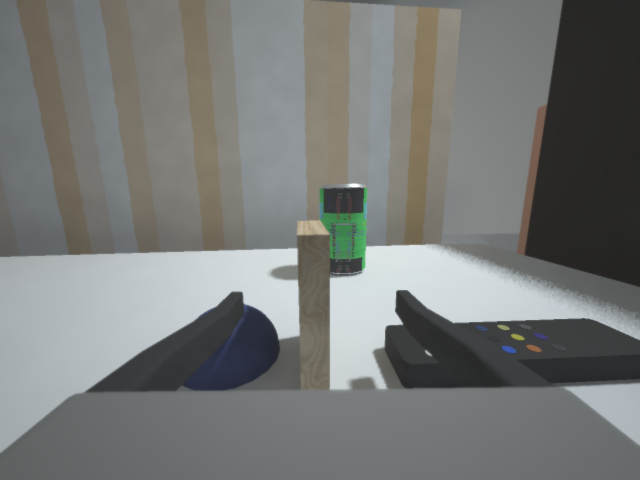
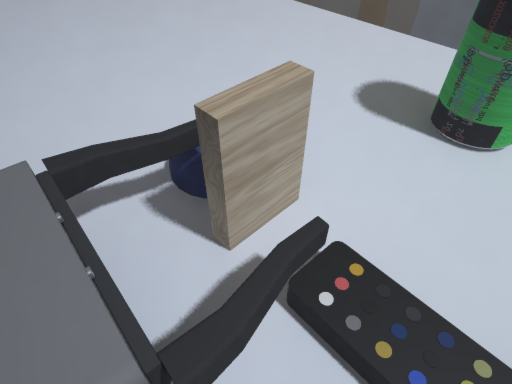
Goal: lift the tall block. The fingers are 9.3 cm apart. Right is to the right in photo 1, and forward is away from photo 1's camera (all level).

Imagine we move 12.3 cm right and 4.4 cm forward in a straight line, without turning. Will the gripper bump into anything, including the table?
Yes
